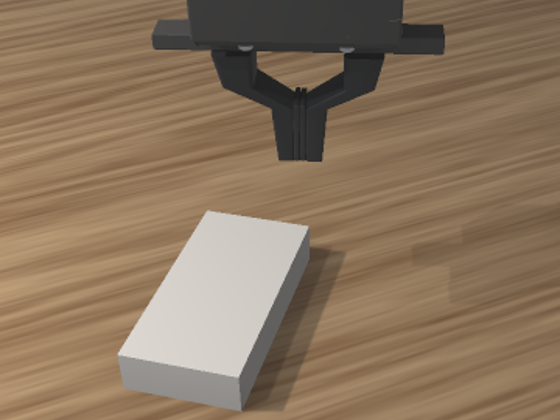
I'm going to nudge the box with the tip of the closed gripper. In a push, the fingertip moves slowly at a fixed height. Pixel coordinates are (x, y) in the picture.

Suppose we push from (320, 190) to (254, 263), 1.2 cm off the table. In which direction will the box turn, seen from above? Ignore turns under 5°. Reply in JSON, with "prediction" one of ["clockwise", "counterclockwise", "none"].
{"prediction": "none"}
